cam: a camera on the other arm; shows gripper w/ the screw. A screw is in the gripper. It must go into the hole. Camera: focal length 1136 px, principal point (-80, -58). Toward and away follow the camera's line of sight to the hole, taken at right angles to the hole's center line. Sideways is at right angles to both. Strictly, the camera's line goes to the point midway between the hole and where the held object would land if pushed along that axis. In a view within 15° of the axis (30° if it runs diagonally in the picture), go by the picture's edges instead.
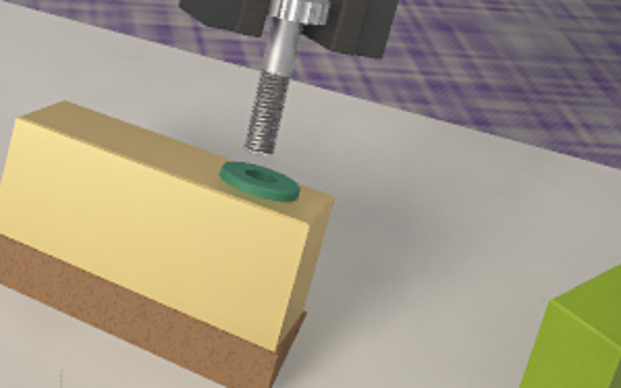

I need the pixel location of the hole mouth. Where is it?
(261, 176)

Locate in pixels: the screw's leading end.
(258, 151)

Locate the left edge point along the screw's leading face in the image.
(243, 147)

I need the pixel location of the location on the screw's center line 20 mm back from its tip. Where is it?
(274, 77)

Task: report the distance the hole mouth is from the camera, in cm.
31.9 cm

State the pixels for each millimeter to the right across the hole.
4.0

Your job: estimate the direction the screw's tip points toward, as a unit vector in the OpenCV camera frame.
[-0.17, 0.98, 0.14]

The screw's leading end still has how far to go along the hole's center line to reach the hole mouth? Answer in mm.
6.6 mm

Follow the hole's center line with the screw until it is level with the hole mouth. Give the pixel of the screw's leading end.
(252, 174)

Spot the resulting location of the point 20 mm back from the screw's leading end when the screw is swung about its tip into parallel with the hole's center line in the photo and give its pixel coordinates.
(277, 78)

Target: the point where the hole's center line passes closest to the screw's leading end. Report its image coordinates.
(267, 152)

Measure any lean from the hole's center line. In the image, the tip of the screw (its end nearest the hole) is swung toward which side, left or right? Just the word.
right

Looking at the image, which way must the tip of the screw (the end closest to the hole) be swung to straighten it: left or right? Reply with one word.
left

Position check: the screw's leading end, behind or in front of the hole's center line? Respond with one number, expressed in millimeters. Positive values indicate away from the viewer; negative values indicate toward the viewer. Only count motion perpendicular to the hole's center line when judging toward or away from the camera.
-1.2

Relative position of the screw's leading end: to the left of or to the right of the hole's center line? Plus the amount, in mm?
left, 2.2 mm
